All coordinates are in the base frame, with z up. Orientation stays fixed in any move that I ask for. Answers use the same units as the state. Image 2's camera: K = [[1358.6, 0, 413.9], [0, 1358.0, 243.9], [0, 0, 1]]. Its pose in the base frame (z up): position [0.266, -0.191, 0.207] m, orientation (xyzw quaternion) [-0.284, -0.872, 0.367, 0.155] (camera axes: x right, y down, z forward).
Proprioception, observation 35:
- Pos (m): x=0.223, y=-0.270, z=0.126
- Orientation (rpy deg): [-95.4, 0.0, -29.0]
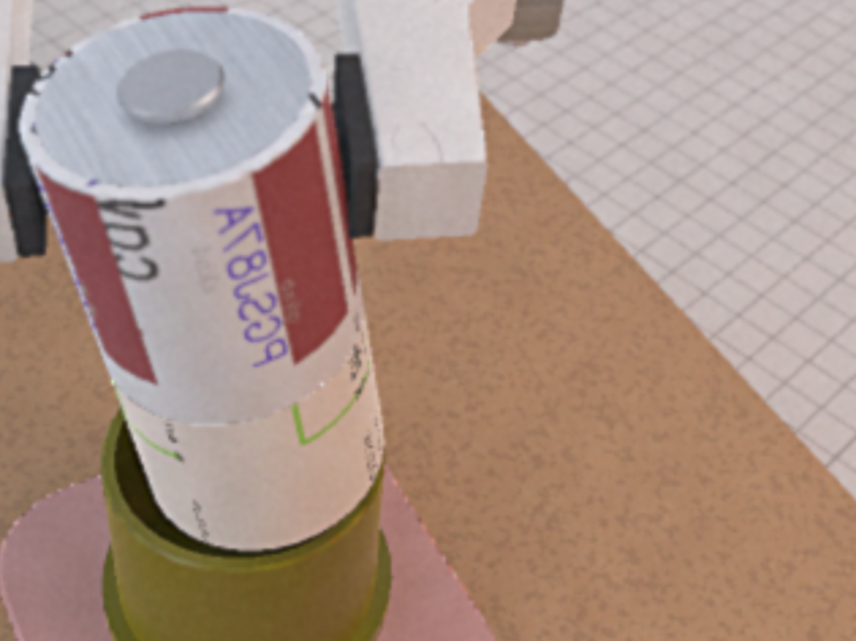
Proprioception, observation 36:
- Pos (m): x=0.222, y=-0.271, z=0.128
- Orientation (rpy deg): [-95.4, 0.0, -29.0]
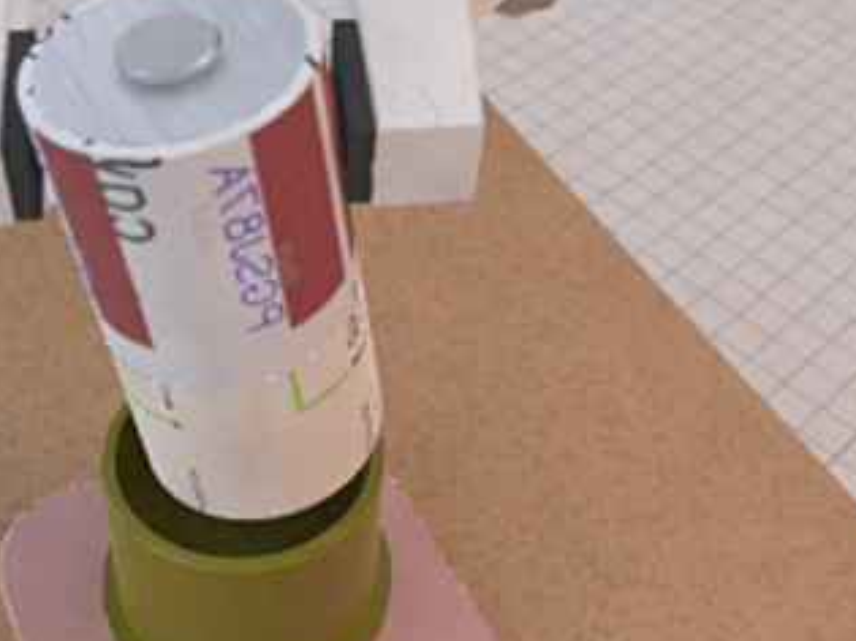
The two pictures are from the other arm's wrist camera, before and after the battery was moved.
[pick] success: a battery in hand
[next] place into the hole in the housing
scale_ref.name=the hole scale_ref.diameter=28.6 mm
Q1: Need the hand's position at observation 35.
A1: x=0.223, y=-0.270, z=0.126
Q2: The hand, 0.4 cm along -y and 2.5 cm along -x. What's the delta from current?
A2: x=-0.025, y=-0.004, z=0.000
